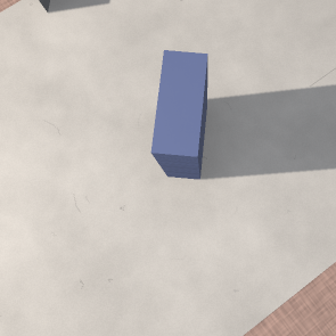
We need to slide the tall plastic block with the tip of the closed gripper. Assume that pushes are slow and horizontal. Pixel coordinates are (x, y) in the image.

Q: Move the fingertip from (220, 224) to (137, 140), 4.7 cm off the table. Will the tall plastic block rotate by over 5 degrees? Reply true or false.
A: true
